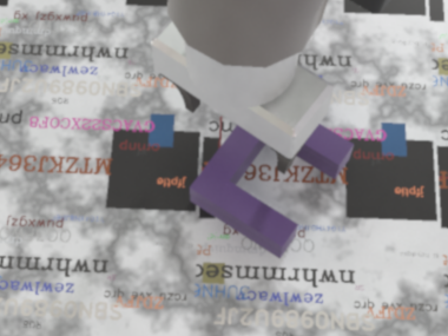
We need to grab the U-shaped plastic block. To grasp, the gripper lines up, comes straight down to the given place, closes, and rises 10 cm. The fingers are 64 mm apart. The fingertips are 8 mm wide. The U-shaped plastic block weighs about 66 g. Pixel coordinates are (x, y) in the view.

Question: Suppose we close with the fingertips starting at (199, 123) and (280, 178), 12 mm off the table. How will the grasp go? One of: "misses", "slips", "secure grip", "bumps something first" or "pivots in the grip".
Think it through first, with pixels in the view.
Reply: Way in: clear.
The fingers overlap it by 11 mm from their tips.
Width at the pads: 17 mm
Once gripped, the pads press on it head-on.
Weight: about 66 g
Center of mass: (262, 167), 18 mm horizontally from the middle of where it's gripped
The pads can hold that.
Answer: secure grip
